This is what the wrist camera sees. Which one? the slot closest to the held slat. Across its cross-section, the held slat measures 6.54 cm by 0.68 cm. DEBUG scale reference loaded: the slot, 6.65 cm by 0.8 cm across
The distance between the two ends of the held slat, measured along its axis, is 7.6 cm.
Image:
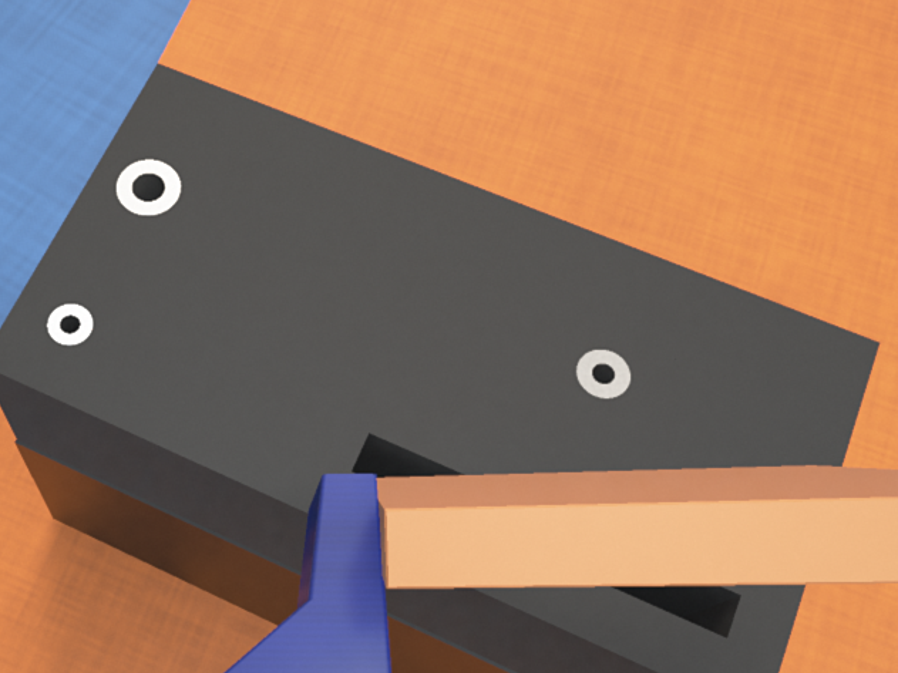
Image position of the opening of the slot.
[541, 531]
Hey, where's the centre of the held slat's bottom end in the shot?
[580, 494]
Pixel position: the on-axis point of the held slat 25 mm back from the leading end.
[625, 503]
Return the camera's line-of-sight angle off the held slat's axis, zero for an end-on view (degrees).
13°
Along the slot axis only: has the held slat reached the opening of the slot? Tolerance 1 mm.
No
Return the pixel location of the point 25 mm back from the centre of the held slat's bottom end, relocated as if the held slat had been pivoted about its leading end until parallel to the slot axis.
[650, 438]
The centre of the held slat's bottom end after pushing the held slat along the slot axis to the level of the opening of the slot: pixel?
[544, 523]
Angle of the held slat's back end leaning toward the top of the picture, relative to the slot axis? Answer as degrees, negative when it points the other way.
-20
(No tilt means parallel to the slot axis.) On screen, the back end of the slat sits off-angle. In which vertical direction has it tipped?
Down
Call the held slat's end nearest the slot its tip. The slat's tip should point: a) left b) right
a
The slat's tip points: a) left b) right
b
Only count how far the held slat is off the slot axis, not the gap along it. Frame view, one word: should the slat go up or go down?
down
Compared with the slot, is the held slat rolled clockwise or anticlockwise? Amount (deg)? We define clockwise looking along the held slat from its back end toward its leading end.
Anticlockwise, 26°
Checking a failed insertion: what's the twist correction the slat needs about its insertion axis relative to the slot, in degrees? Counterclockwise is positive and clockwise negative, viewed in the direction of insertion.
-26°
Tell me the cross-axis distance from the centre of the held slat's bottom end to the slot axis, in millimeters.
1.6 mm
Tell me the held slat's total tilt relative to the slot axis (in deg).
21°
